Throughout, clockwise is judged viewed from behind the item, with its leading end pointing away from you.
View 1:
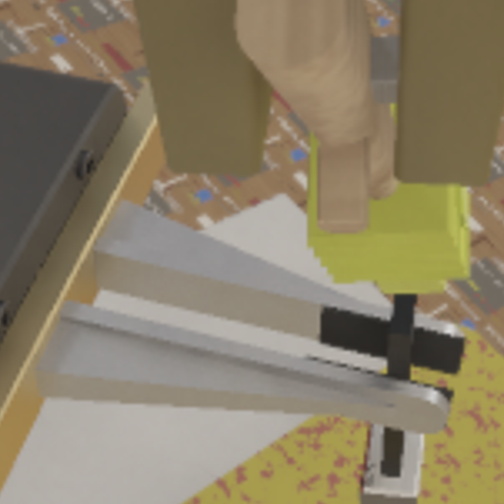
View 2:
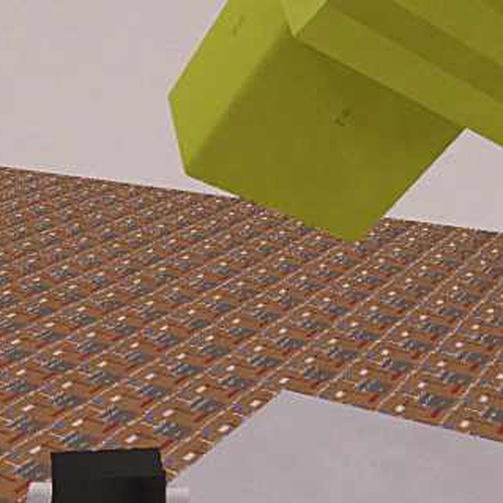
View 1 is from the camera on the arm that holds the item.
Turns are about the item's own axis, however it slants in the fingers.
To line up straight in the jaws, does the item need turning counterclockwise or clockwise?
Clockwise
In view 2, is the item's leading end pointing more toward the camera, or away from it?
Away
